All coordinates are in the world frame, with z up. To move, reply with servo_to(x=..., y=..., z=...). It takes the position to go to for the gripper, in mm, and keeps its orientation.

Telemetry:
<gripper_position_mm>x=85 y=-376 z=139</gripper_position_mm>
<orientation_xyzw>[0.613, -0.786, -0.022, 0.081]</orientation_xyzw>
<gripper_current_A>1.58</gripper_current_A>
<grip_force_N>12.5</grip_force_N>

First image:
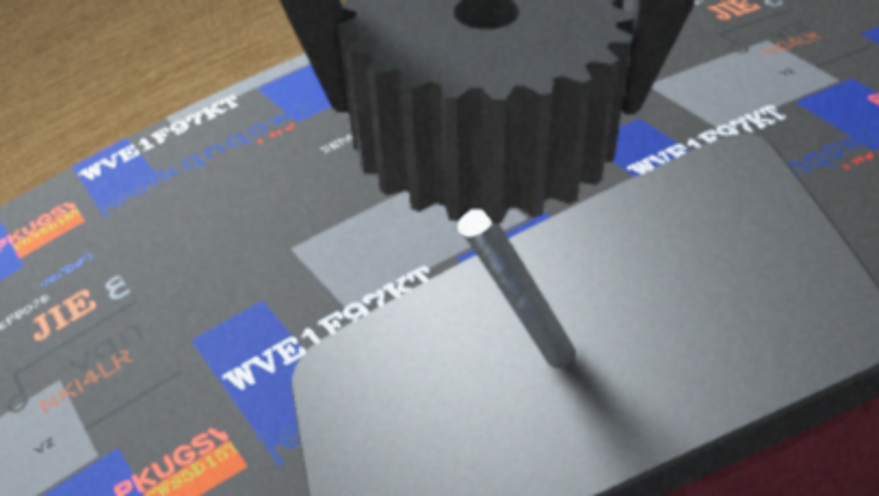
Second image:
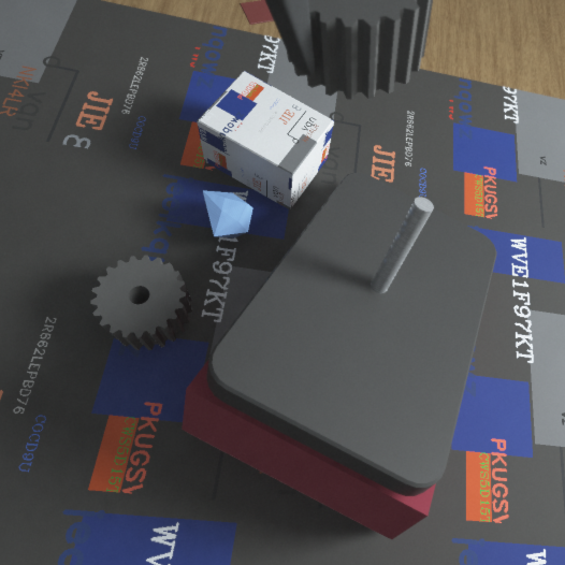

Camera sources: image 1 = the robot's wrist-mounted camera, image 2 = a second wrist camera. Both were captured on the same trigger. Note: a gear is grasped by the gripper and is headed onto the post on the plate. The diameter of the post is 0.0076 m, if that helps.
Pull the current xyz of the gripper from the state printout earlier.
x=85 y=-376 z=139
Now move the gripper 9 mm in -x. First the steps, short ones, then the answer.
Now at x=85 y=-376 z=139
Move by x=-9 y=0 z=0
x: 85 - 9 = 76
y: -376 + 0 = -376
z: 139 + 0 = 139
=> servo_to(x=76, y=-376, z=139)
